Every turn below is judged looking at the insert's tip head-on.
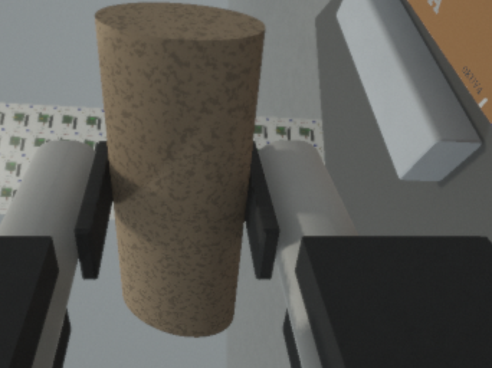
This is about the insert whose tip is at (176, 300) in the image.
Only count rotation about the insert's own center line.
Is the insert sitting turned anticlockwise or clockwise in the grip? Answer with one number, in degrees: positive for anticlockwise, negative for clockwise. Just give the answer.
17
